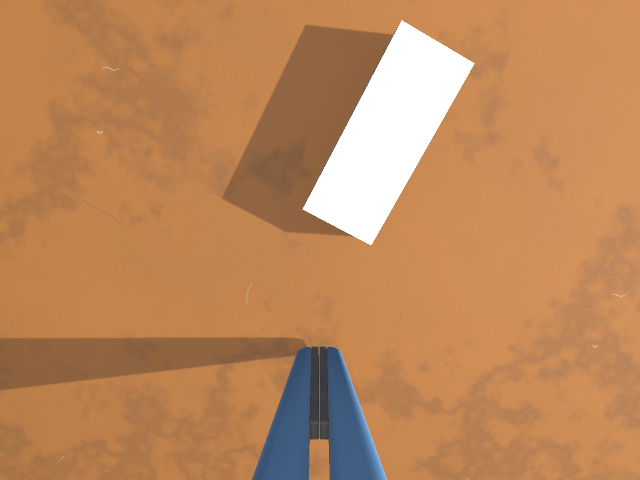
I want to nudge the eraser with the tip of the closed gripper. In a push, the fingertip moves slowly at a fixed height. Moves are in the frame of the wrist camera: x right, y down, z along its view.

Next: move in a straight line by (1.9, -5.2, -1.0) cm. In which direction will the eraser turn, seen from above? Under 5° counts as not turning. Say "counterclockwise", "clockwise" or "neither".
counterclockwise

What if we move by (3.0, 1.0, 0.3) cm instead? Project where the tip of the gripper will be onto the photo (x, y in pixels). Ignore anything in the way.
(413, 380)
